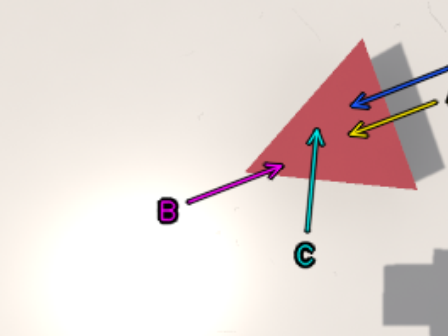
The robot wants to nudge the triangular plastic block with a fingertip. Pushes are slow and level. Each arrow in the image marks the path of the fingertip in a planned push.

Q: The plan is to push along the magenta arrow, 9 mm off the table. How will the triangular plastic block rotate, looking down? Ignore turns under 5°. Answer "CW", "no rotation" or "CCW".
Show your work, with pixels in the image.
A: The push goes from [188, 202] to [280, 166].
In the image, it goes mostly right.
The center of mass is at [341, 139].
The push's line passes through the center of mass.
Pushing right, through the center of mass, slides it with almost no turn.
Answer: no rotation
